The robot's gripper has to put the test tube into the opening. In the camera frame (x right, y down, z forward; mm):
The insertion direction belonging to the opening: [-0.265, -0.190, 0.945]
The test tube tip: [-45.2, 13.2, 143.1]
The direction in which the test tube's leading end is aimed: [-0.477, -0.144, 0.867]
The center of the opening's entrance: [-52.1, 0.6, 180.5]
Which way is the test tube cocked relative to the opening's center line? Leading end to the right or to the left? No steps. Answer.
Left
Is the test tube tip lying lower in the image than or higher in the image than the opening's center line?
Lower
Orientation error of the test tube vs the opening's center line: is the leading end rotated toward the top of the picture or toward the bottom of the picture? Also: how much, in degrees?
1.7° down
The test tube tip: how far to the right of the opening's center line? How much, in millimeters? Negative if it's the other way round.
-4
